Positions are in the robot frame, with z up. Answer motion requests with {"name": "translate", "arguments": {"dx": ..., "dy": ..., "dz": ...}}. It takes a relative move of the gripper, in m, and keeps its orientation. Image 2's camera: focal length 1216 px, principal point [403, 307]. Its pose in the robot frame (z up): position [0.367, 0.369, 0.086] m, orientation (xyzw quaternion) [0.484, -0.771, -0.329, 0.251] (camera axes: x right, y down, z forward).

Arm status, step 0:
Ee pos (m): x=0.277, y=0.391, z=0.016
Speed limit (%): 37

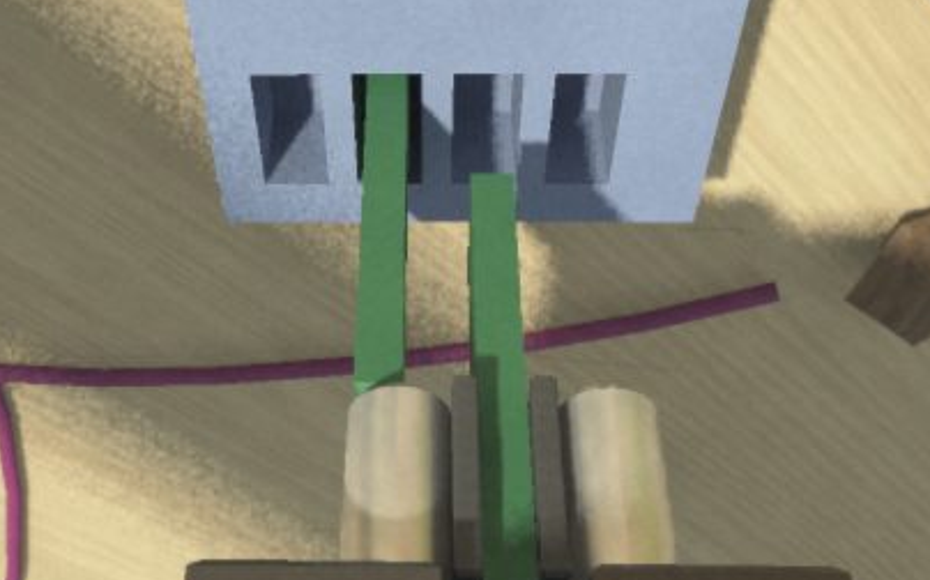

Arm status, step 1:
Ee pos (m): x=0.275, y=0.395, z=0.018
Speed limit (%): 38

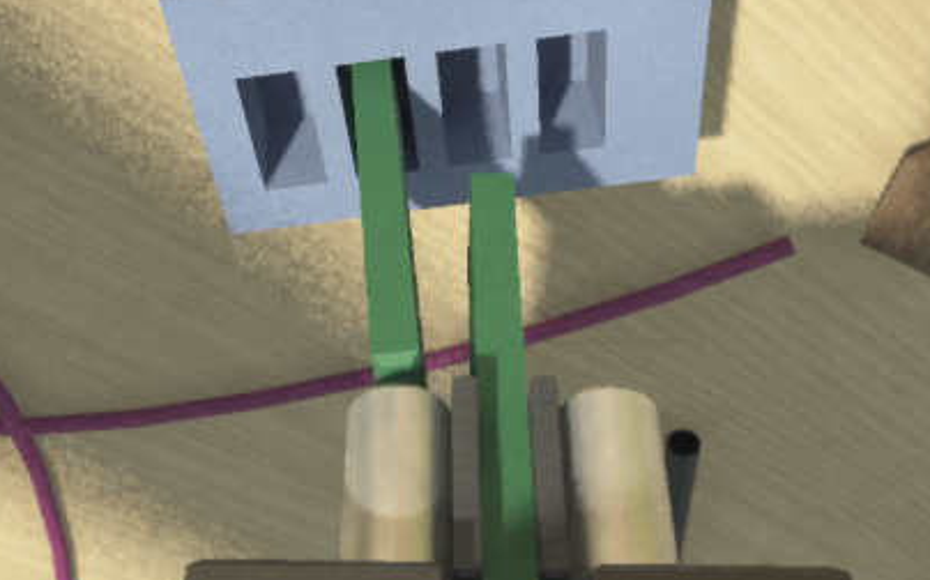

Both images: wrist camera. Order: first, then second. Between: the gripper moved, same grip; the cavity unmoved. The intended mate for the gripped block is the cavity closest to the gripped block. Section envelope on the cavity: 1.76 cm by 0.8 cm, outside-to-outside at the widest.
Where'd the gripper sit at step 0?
x=0.277, y=0.391, z=0.016
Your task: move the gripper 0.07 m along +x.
{"name": "translate", "arguments": {"dx": 0.070, "dy": 0.000, "dz": 0.000}}
